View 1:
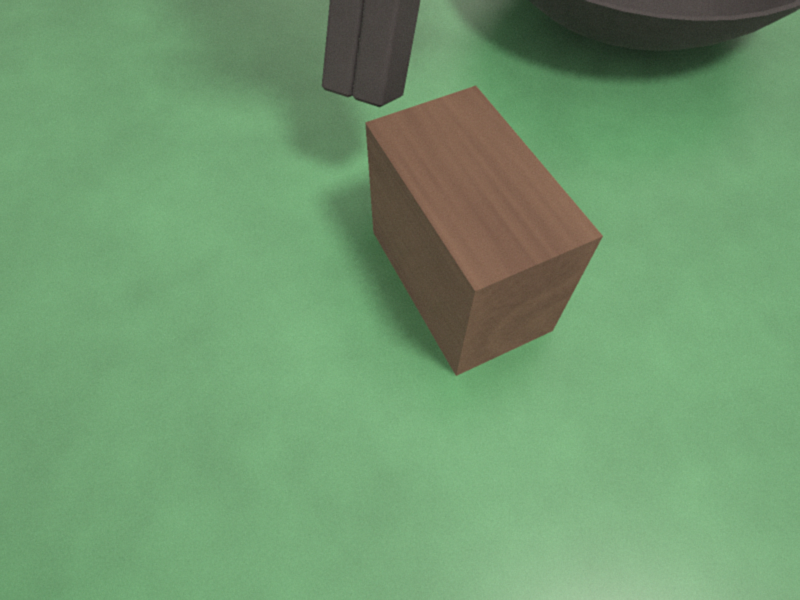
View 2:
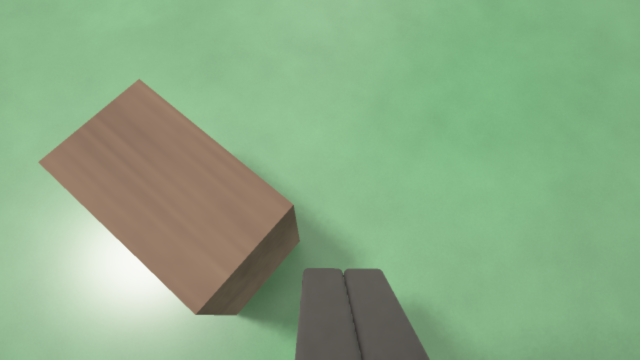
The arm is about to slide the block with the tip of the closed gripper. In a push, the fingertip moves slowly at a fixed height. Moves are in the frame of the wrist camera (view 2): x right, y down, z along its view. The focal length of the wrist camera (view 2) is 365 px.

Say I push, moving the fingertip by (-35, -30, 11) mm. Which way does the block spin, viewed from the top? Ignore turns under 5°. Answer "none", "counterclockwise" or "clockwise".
counterclockwise
